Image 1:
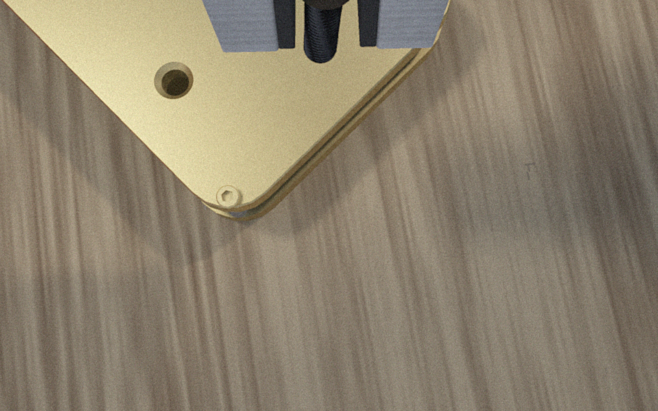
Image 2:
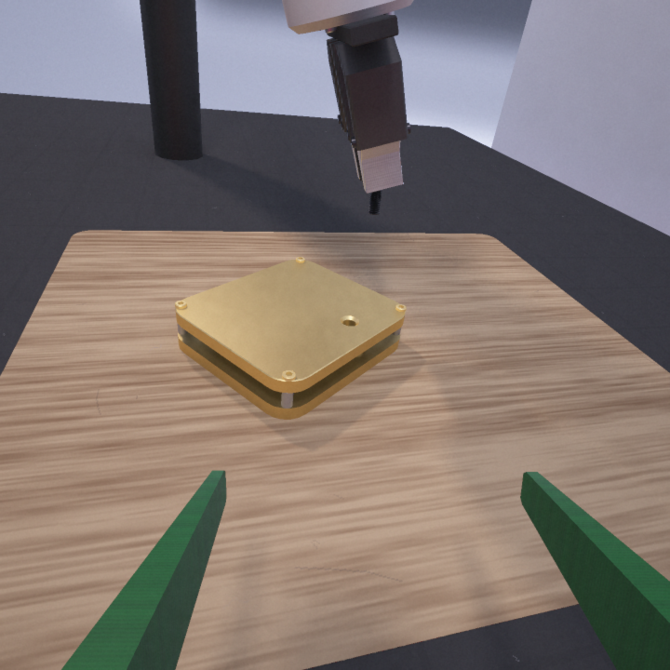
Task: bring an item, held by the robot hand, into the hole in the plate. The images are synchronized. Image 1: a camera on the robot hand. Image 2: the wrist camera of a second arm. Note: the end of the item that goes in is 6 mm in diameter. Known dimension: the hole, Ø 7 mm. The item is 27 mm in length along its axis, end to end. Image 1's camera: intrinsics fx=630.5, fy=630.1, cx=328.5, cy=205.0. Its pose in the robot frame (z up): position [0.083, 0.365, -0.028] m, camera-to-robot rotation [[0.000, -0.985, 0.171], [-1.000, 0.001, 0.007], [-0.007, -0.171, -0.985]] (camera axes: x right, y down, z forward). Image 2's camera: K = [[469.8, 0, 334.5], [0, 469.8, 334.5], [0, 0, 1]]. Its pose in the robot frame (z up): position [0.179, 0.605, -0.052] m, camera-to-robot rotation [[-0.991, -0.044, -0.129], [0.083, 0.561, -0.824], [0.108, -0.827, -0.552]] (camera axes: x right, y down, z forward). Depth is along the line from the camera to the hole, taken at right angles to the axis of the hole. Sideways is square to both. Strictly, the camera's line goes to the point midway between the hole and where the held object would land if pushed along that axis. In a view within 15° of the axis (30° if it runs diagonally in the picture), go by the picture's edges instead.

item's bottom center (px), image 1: [320, 48]
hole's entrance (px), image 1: [173, 80]
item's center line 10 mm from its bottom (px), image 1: [322, 21]
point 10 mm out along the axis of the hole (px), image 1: [162, 64]
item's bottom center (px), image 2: [373, 213]
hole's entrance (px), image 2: [349, 320]
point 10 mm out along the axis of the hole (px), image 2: [352, 303]
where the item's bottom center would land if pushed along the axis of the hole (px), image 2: [361, 287]
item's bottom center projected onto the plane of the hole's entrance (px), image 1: [323, 123]
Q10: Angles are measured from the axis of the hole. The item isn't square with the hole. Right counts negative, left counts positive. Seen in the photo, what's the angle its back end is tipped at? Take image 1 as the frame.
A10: -4°
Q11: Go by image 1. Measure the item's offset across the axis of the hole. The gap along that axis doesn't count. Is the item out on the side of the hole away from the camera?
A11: No
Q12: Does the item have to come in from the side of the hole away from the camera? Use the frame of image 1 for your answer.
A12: No
